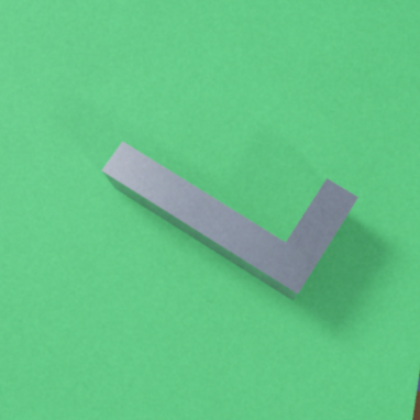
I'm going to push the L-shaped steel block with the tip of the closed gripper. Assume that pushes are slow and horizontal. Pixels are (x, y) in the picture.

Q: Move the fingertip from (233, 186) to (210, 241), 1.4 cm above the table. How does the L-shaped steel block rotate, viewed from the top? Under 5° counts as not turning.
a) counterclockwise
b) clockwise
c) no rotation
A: a
